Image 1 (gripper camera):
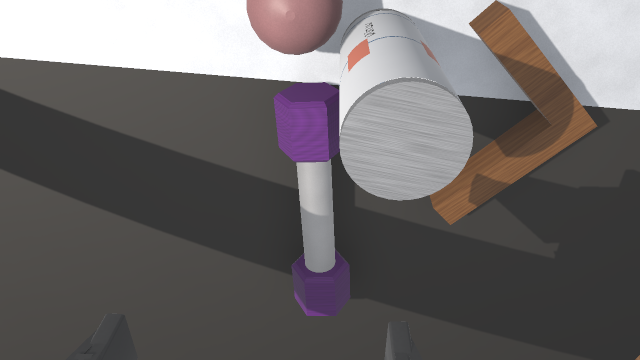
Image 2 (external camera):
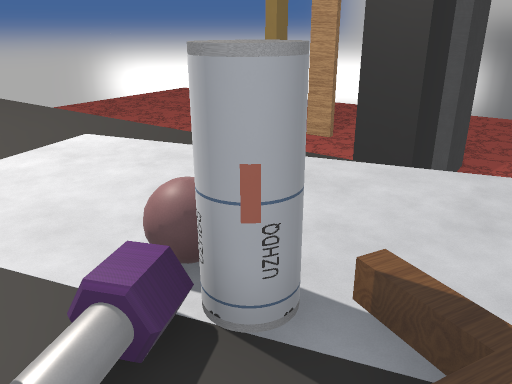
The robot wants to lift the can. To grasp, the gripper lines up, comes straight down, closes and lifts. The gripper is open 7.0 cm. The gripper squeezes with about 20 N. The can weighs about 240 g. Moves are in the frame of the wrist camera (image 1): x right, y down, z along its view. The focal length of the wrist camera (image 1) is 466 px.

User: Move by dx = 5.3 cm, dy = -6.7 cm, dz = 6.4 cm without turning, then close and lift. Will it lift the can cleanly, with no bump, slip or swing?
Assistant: Yes

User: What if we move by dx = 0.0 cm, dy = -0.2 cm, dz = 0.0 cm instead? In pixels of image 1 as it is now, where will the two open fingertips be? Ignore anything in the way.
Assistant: (132, 328) and (385, 335)

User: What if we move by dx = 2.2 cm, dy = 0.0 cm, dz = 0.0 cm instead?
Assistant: (212, 336) and (468, 343)

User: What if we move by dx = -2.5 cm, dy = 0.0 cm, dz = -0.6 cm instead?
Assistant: (28, 343) and (292, 351)

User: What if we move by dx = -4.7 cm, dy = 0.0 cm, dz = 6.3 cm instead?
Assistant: (80, 284) and (249, 289)

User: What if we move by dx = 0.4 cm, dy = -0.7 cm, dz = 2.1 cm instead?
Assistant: (171, 291) and (389, 296)

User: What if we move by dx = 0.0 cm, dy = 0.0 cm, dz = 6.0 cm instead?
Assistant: (191, 286) and (364, 291)
